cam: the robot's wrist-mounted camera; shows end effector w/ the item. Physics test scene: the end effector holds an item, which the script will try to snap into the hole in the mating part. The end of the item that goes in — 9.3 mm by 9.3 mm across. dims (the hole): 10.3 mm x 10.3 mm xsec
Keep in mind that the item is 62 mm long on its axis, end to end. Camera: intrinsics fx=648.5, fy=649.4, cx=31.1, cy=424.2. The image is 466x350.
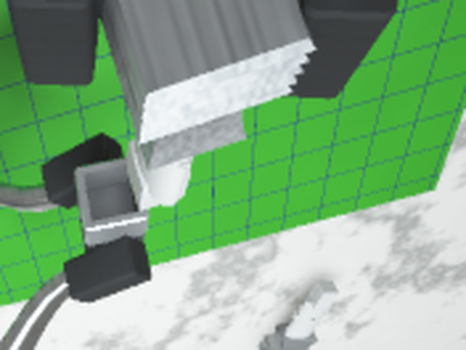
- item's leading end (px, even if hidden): (154, 183)
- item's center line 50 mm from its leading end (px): (184, 36)
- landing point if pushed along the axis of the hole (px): (153, 186)
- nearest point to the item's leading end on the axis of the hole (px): (111, 190)
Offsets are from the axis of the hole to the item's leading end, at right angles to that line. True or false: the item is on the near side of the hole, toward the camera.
False
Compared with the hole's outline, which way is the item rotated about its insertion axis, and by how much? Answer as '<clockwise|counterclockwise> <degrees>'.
counterclockwise 7
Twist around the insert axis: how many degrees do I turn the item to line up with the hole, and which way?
7°, clockwise
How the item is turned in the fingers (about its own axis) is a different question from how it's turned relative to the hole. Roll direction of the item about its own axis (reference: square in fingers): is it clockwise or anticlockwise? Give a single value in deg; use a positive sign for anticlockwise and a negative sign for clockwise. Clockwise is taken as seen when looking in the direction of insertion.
23
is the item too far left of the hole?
no
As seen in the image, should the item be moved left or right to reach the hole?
Left
